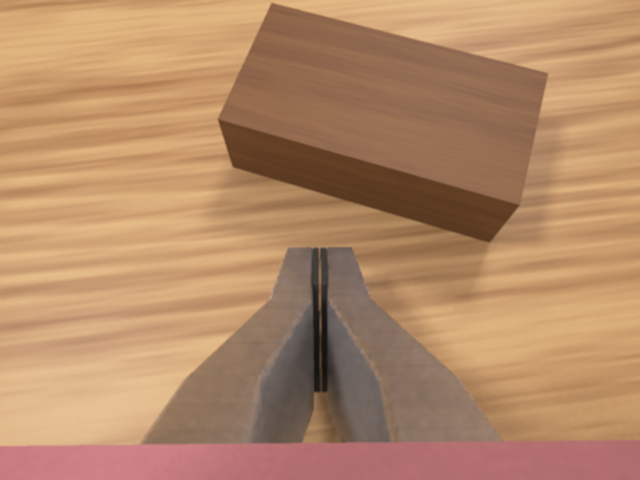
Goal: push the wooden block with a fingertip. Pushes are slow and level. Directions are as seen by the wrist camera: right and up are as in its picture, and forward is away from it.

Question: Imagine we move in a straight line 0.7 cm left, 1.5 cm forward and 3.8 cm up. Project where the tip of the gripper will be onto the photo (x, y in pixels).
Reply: [291, 128]

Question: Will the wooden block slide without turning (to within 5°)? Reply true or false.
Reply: false
